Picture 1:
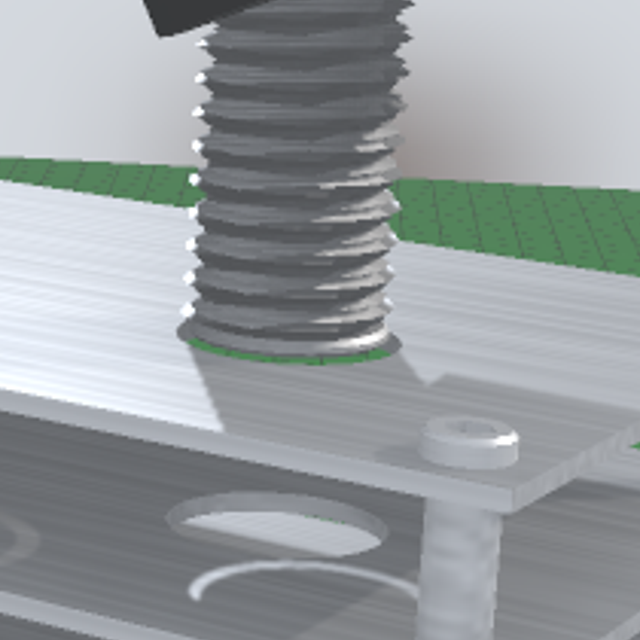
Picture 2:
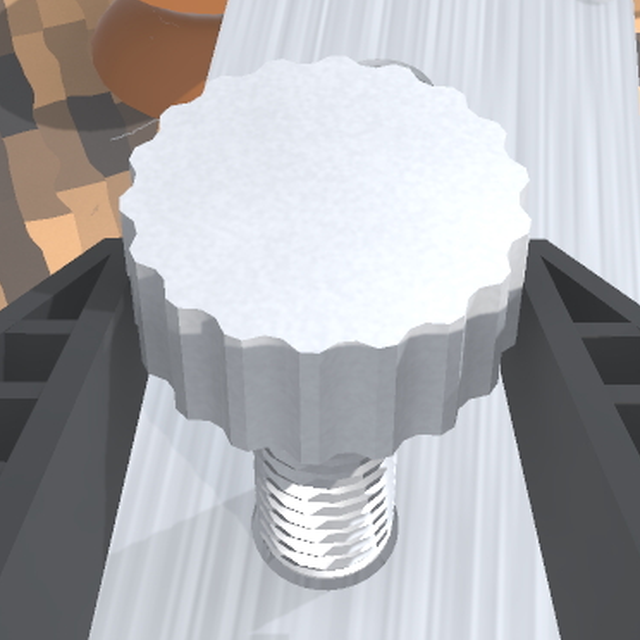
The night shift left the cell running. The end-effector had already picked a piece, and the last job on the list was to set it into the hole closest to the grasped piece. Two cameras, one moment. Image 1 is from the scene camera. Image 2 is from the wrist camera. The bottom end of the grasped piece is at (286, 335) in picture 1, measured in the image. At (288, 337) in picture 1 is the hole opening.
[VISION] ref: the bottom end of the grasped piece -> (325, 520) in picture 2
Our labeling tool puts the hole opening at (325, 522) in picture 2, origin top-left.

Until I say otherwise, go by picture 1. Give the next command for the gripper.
It's lined up and straight, so push it straight in.

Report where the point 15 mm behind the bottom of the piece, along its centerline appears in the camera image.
(298, 140)

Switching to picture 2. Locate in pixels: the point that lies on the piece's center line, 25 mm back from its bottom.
(325, 384)

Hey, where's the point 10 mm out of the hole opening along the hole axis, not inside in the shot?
(325, 471)

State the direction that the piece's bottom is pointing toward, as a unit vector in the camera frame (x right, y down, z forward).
[0.01, 0.78, 0.63]

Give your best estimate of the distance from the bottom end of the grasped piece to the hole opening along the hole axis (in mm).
0.2

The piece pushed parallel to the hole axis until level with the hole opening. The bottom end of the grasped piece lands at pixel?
(325, 521)

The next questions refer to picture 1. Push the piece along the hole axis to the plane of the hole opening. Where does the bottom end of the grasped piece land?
(285, 337)

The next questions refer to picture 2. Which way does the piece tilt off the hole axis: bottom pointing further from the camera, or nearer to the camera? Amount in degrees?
0°
